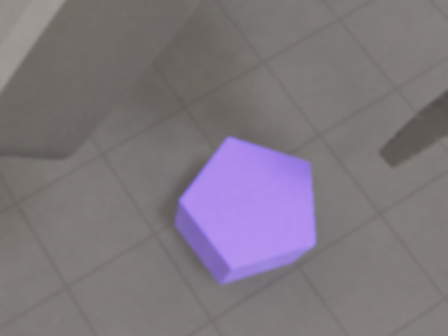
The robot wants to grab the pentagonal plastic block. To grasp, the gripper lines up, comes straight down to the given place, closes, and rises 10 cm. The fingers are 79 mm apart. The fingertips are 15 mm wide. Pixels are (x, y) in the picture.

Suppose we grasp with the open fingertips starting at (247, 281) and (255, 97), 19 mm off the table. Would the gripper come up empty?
No
